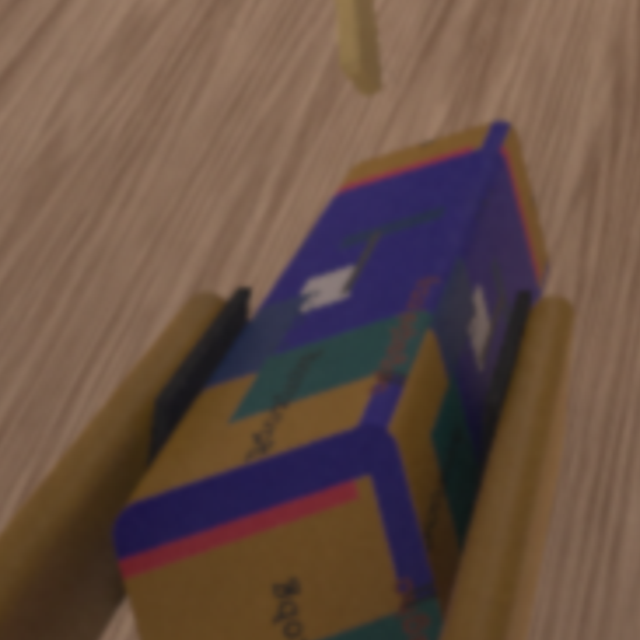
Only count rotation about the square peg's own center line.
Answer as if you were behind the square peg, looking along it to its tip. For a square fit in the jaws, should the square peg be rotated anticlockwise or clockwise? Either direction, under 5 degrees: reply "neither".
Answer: clockwise
